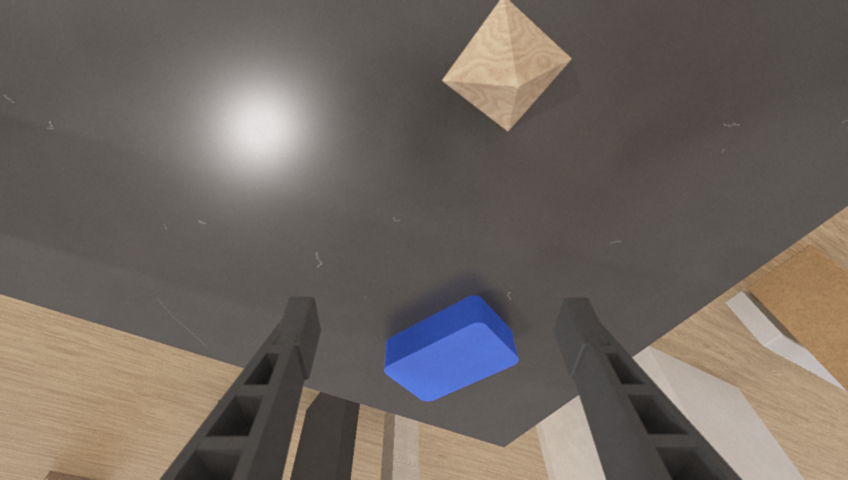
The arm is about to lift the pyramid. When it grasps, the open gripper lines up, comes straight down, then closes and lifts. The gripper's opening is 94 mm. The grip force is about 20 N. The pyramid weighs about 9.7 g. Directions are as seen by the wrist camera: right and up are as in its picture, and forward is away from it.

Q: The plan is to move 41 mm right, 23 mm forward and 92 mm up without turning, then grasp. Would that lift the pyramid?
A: No

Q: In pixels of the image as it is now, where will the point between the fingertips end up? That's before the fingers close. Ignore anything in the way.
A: (528, 100)
